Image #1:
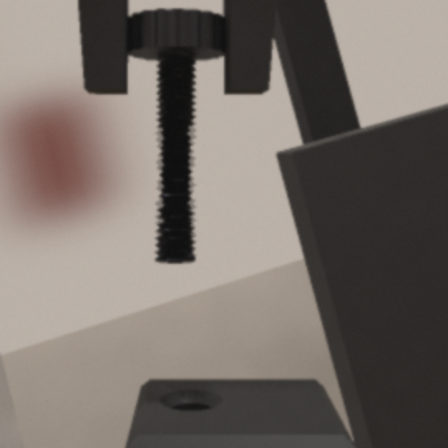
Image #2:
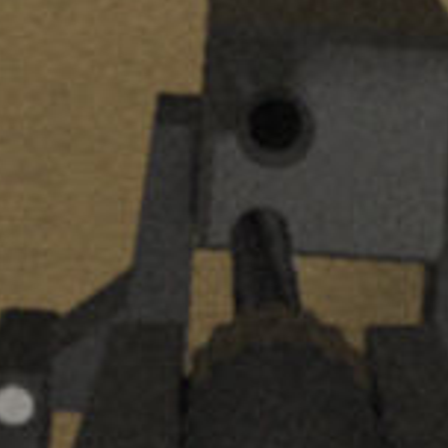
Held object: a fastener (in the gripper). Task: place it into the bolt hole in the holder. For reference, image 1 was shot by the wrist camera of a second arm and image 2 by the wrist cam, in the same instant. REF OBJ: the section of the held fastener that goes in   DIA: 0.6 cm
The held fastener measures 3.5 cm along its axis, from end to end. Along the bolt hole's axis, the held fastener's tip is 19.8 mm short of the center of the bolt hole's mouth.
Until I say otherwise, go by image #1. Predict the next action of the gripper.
Shift the fastener 2 mm right and 3 mm away from the camera. Then slide it straight in.
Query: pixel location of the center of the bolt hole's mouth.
[191, 400]
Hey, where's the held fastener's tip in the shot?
[175, 261]
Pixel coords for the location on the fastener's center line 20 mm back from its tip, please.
[176, 119]
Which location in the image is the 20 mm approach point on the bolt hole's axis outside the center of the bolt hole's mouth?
[191, 256]
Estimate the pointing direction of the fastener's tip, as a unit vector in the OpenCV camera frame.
[0.00, 0.99, -0.12]
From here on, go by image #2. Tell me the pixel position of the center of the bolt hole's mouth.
[275, 129]
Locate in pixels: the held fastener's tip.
[260, 235]
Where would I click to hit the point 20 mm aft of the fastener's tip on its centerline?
[270, 338]
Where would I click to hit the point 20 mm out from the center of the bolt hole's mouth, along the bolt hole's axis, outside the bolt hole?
[285, 204]
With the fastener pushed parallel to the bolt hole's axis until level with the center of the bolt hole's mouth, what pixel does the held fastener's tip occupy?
[253, 157]
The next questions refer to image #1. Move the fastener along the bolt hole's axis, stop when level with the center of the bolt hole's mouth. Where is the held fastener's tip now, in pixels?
[174, 407]
